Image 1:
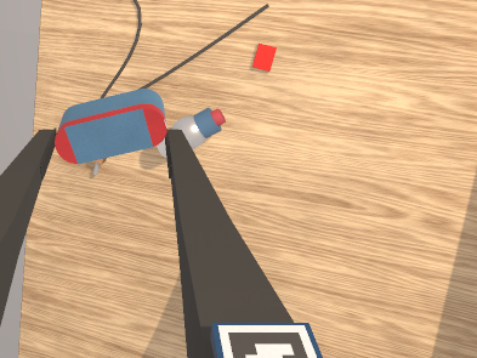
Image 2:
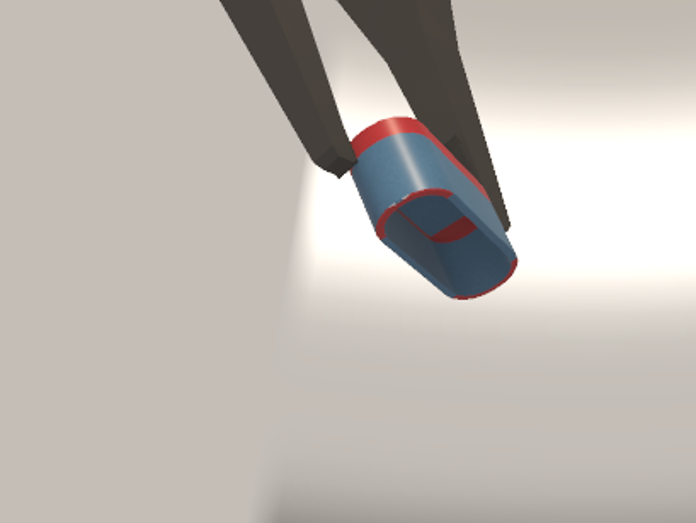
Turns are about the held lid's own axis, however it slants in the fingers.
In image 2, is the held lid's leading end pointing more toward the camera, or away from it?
toward
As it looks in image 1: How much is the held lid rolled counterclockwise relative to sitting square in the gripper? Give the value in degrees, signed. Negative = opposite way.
15
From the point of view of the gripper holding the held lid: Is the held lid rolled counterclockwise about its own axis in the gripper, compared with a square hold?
yes
